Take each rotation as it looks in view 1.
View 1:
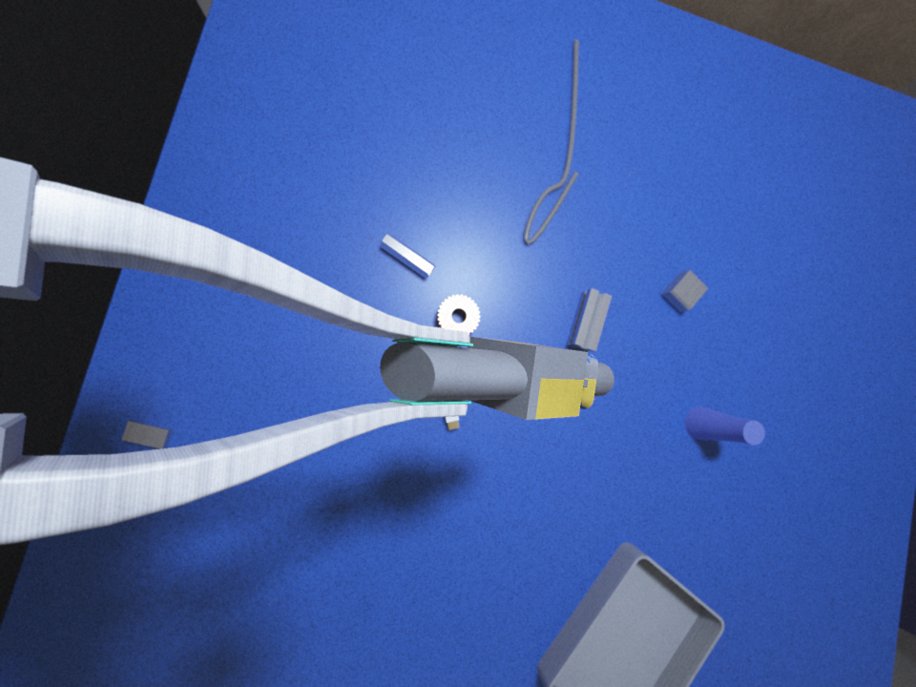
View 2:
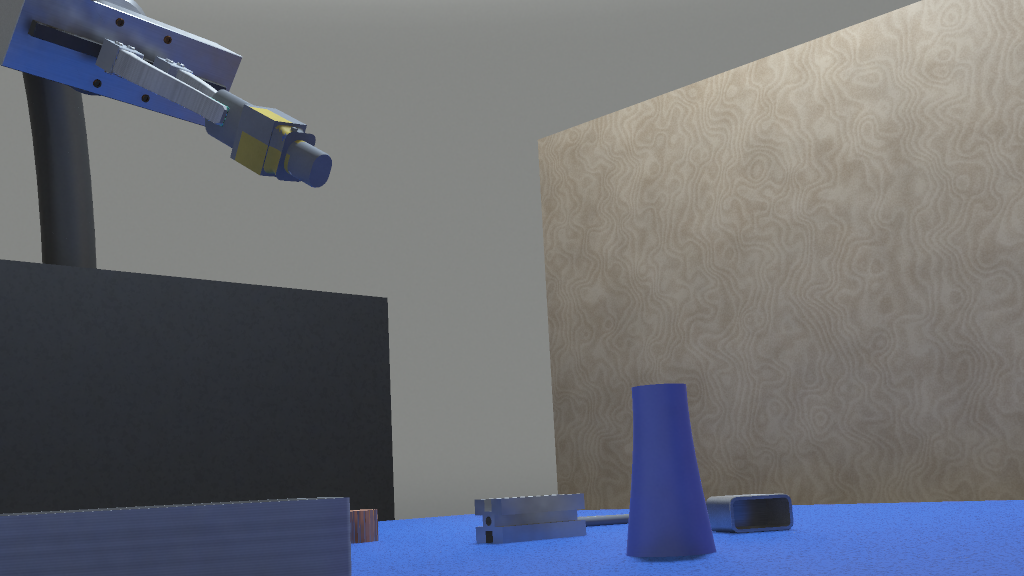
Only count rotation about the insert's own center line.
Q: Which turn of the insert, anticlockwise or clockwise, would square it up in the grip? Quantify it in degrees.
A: anticlockwise, 8°
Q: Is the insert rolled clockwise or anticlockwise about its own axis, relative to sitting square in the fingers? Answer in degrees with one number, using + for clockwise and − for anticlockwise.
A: 8
